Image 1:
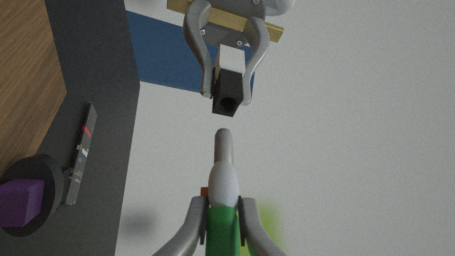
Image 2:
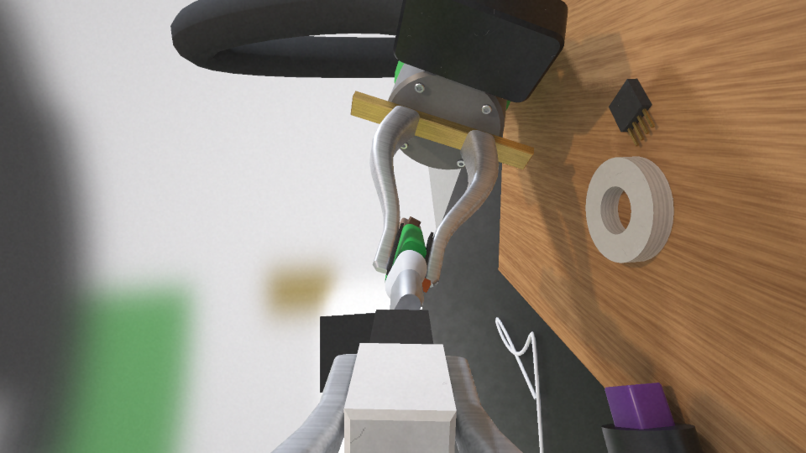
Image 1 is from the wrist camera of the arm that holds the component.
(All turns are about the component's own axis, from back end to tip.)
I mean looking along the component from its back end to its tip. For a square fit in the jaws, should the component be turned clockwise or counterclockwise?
clockwise
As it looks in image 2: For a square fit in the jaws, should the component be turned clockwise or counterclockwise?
counterclockwise
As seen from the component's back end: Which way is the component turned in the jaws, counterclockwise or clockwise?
counterclockwise
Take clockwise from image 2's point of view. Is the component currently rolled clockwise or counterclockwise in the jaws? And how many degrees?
clockwise, 10 degrees
